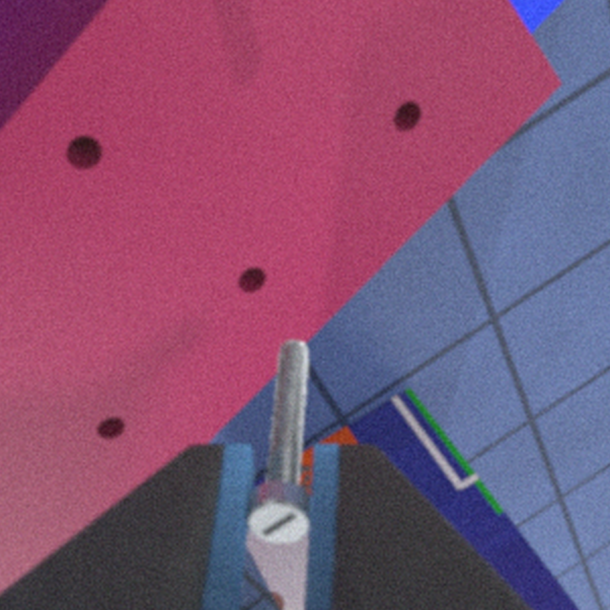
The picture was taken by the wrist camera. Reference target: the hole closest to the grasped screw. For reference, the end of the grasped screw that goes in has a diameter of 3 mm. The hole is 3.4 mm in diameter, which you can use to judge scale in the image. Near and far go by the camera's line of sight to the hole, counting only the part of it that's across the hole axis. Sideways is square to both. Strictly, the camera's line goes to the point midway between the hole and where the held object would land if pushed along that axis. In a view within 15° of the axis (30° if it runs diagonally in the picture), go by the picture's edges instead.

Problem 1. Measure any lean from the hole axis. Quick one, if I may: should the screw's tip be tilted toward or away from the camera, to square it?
Toward
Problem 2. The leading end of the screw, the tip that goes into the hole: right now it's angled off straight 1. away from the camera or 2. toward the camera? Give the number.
1
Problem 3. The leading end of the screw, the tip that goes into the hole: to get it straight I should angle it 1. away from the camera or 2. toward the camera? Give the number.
2
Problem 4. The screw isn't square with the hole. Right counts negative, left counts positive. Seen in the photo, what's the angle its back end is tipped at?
24°
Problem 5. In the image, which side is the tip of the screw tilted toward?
Right
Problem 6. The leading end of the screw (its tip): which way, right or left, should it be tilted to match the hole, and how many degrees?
Left, 24°
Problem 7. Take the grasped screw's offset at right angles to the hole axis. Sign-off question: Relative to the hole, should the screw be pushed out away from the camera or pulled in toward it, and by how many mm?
Out away from the camera, 2.1 mm
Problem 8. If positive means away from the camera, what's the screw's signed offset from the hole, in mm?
-2.1 mm
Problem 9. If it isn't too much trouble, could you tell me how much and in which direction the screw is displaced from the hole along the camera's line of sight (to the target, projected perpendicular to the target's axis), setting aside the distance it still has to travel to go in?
2.1 mm toward the camera
